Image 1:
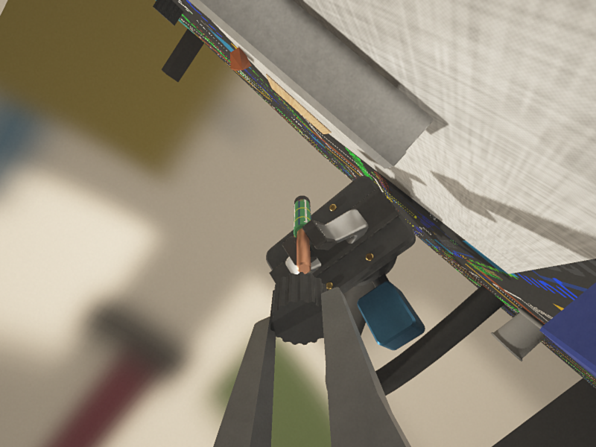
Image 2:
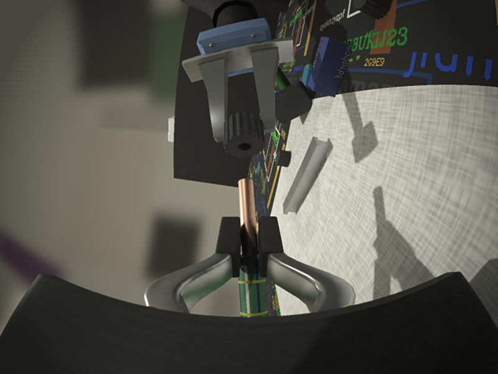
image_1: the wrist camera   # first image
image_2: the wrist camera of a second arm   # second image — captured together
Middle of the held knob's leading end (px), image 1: (300, 294)
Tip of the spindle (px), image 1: (303, 268)
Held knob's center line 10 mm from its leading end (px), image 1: (300, 312)
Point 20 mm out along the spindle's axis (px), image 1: (304, 298)
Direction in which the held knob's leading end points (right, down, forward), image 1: [0.00, -0.48, 0.88]
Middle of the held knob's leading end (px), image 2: (244, 146)
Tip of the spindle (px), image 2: (245, 180)
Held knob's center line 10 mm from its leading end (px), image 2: (243, 132)
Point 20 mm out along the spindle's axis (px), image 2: (243, 145)
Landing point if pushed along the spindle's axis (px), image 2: (247, 183)
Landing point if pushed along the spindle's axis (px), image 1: (300, 263)

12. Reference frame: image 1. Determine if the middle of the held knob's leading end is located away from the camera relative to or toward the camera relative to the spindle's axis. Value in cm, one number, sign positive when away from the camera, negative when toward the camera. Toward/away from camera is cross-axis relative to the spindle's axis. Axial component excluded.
-0.3

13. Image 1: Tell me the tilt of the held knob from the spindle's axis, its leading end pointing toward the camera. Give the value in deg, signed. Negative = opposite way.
1

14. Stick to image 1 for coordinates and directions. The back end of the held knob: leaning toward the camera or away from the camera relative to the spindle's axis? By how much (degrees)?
1 degree away

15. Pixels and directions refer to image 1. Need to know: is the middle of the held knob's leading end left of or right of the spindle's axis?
Left

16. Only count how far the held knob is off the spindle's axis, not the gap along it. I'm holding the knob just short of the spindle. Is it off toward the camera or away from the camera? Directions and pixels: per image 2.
It's off away from the camera.

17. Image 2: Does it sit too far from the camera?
Yes.
